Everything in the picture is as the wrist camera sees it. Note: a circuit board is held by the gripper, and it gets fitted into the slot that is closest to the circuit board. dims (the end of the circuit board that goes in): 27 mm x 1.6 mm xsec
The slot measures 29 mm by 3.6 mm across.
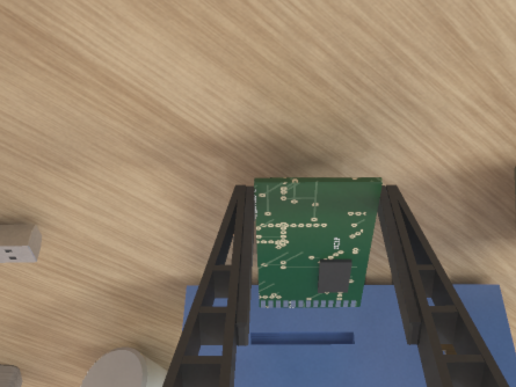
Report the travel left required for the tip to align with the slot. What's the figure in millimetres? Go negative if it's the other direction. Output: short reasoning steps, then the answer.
Tip at [309, 305], slot at [302, 338]
Gap along the axis ≈ 12.2 mm
Pushed straight in, it lands at [308, 325]
Its miss has a component of 5.0 px right
Scale that way ≈ 3.56 px/mm
Offset = 5.0 / 3.56 = 1.4 mm
Final answer: 1.4
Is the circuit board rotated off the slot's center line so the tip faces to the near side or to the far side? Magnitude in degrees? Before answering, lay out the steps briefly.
If it were straight, the circuit board would be seen about 27° from end-on
It's seen about 28° from end-on
Its rear end leans 28 - 27 = 1° to the far side, so its tip points to the near side
Final answer: near side, 1°
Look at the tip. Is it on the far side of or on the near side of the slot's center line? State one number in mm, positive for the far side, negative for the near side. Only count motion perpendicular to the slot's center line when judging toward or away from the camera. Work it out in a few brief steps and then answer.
Tip at [309, 305], slot at [302, 338]
Gap along the axis ≈ 12.2 mm
Pushed straight in, it lands at [308, 325]
Its miss has a component of 13.4 px to the far side
Scale that way ≈ 3.39 px/mm
Offset = 13.4 / 3.39 = 4.0 mm
Final answer: 4.0
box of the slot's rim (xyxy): [250, 331, 354, 344]
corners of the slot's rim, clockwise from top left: [250, 332], [353, 331], [354, 344], [250, 344]
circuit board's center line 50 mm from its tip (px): [317, 194]
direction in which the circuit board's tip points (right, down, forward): [-0.01, 0.69, 0.73]
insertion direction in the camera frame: [-0.01, 0.68, 0.73]
